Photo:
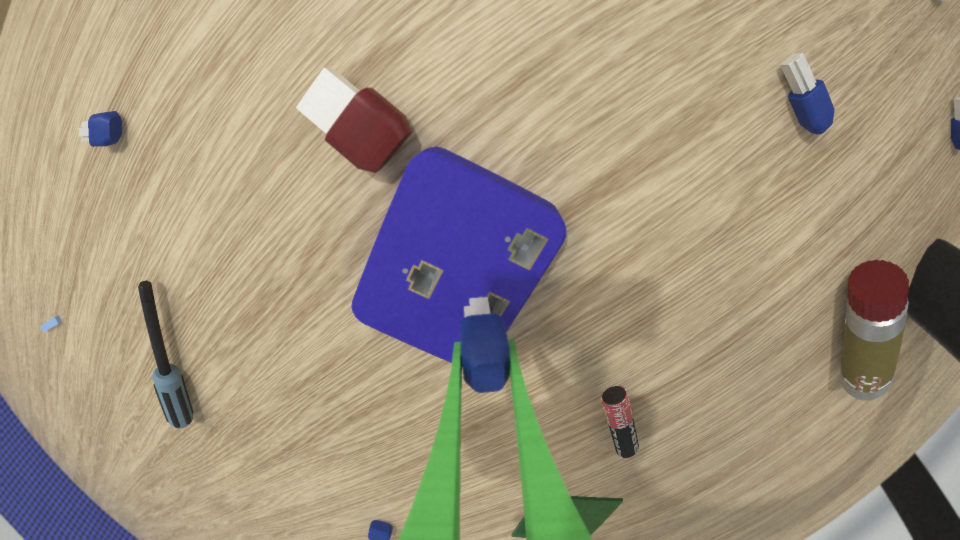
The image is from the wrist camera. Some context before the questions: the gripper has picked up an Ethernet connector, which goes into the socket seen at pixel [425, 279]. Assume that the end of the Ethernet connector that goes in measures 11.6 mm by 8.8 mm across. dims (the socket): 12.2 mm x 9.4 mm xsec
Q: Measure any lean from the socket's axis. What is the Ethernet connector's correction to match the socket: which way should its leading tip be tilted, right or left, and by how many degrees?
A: Right, 7.4 degrees

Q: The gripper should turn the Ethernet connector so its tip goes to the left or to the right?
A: So the tip goes to the right.

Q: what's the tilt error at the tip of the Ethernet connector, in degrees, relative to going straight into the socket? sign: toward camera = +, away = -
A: +2.3°

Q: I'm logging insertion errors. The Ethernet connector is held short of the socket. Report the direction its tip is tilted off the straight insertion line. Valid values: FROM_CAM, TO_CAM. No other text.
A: TO_CAM

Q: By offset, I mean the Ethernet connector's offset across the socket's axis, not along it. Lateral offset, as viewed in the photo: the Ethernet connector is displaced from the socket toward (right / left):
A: Right

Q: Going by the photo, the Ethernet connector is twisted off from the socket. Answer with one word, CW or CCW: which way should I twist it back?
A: CW

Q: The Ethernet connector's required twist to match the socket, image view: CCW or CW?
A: CW

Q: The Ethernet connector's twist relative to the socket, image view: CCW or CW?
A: CCW

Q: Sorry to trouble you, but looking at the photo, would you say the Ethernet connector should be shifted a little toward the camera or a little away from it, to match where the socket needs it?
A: toward

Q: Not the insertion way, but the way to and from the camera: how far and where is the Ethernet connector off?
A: 2.5 mm too far from the camera
